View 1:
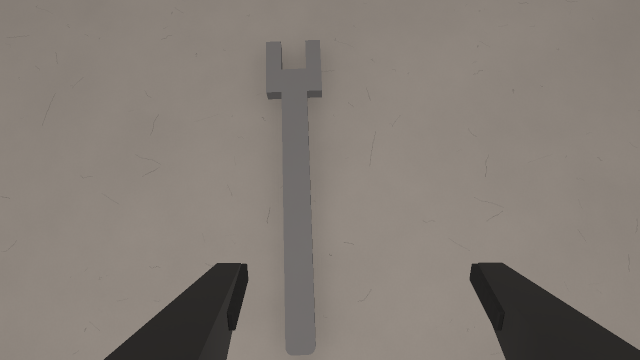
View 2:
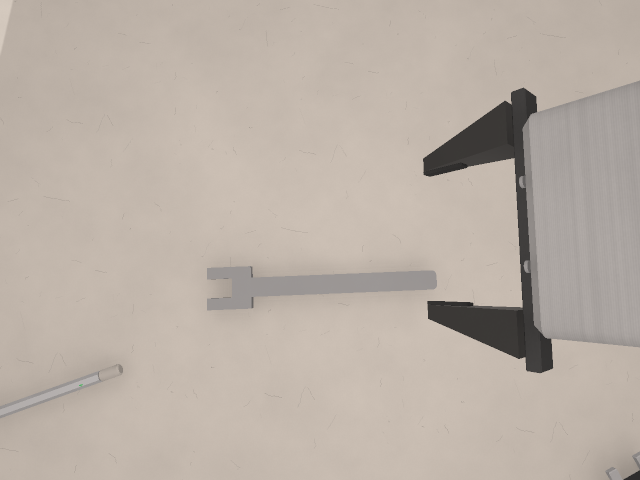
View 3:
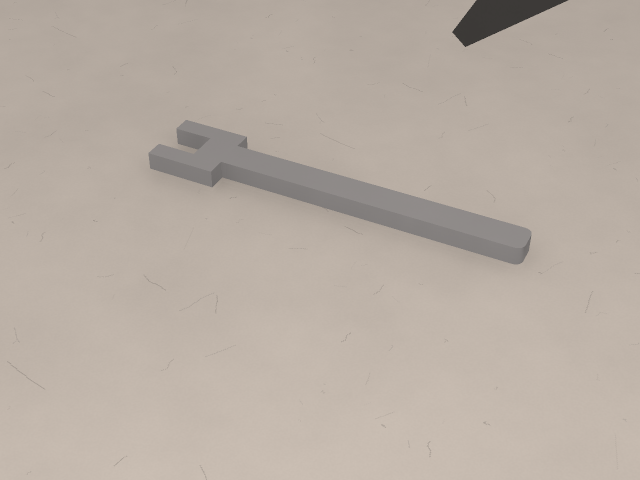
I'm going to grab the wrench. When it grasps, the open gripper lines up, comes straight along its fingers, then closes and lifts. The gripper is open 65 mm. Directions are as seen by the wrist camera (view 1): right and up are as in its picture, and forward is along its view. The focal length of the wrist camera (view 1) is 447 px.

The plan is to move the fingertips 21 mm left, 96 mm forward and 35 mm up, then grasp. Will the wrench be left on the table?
Yes
